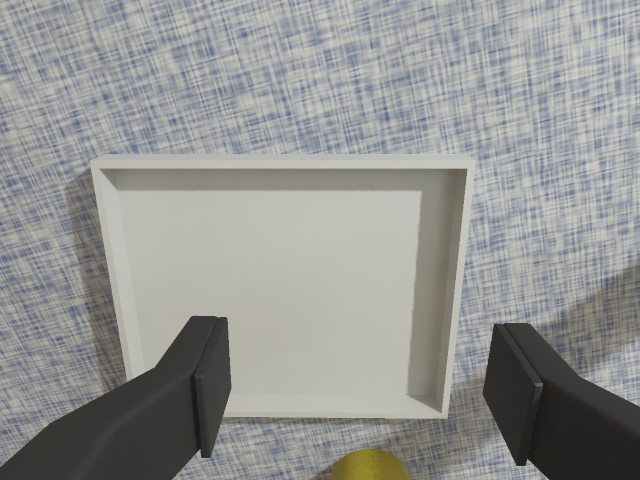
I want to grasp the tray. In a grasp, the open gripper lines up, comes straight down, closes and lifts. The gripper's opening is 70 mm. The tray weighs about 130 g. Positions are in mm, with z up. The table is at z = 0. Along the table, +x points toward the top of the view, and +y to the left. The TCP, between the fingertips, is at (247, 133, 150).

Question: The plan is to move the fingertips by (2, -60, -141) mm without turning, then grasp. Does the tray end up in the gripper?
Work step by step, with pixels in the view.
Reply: Open fingertips: (388, 206) and (516, 209)
Their height above the table: 9 mm
Way in: clear.
The fingers overlap it by 11 mm from their tips.
Width at the pads: 4 mm
Once gripped, the pads press on it head-on.
Weight: about 130 g
Center of mass: (288, 290), 110 mm horizontally from the middle of where it's gripped
The pads can hold that.
Answer: Yes.

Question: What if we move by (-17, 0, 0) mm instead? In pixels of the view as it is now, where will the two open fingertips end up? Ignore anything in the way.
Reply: (233, 404) and (480, 409)
